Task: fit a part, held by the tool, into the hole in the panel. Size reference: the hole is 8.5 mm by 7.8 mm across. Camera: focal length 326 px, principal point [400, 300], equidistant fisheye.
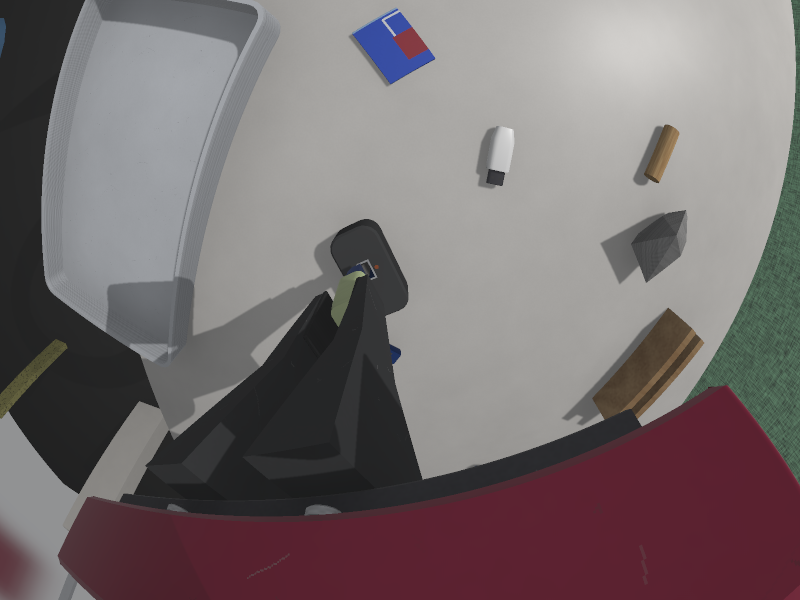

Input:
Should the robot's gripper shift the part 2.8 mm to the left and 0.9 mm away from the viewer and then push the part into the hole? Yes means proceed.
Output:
No. That move goes the wrong way. Tilt the part's rear end 2° away from the viewer, pivoting on its tip. Move the part 2.8 mm to the right and 0.9 mm away from the viewer. Then push it straight in.
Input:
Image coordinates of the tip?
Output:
[357, 273]
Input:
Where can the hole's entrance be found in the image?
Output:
[363, 272]
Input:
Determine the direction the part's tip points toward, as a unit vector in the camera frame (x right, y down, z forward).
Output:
[-0.05, -0.45, 0.89]
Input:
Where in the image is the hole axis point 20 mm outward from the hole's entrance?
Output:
[359, 290]
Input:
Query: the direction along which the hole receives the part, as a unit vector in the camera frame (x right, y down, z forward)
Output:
[0.00, -0.47, 0.88]
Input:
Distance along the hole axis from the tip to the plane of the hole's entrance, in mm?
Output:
6.0 mm
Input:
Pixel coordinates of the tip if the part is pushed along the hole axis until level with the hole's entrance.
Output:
[358, 268]
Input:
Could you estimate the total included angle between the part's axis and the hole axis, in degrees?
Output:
3°
